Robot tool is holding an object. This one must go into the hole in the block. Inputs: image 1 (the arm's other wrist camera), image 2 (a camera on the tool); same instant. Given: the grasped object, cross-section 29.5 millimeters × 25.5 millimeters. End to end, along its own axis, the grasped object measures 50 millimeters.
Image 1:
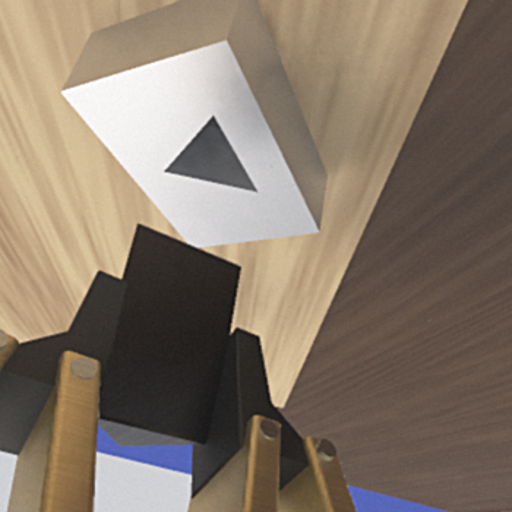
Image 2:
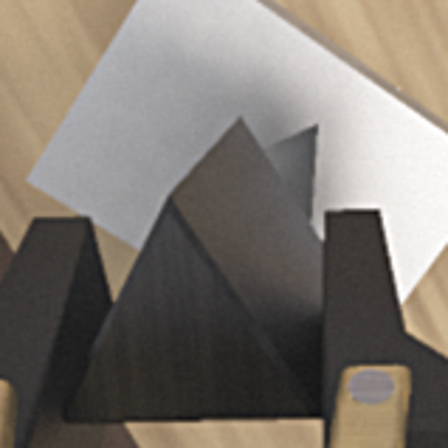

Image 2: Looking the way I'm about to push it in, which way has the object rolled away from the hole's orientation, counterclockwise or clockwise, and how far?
Counterclockwise, 36.1°.
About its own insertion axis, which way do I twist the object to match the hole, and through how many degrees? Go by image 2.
Clockwise, through 36.1 degrees.
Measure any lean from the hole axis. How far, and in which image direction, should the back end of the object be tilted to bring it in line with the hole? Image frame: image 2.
2.7° to the right
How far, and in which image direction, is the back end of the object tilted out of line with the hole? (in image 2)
2.7° to the left
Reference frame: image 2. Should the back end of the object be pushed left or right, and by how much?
Right, 2.7°
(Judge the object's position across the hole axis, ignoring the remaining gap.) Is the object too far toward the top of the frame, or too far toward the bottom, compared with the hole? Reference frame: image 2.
Too far toward the top
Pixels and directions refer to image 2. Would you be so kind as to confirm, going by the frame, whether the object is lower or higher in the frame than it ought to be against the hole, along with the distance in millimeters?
Higher, 3.8 mm
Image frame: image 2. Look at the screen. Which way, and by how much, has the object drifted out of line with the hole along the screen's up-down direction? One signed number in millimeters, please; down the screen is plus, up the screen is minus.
-3.8 mm
